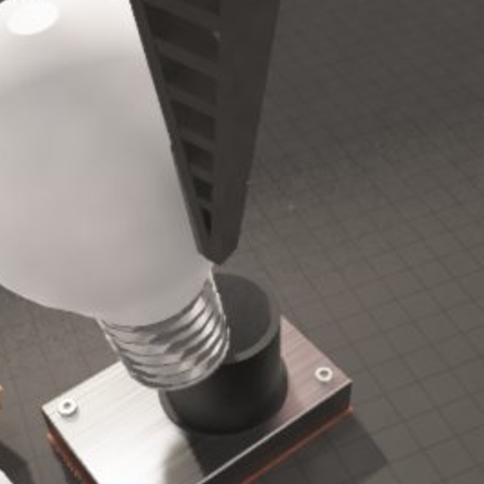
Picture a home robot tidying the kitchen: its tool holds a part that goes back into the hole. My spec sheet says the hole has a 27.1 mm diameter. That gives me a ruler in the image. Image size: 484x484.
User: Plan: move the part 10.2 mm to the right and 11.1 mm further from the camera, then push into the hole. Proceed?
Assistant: No. Swing the part's back end 8.6 deg to the right and 2.5 deg further from the camera, pivoting on its leading end. Then make that move, and guide it straight in.
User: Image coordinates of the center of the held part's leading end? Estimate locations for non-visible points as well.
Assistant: (176, 346)
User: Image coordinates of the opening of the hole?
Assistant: (216, 313)
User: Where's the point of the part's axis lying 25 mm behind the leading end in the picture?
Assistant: (146, 277)
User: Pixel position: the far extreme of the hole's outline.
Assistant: (210, 273)
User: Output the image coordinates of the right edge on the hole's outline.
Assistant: (271, 307)
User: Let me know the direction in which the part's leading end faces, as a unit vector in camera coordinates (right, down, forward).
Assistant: [0.13, 0.56, 0.82]
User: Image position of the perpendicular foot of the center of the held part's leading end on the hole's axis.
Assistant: (215, 305)
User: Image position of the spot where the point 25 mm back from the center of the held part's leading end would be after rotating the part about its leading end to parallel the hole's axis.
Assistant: (164, 270)
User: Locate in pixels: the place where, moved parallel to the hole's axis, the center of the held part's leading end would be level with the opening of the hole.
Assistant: (178, 354)
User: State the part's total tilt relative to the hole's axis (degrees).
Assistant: 9.0
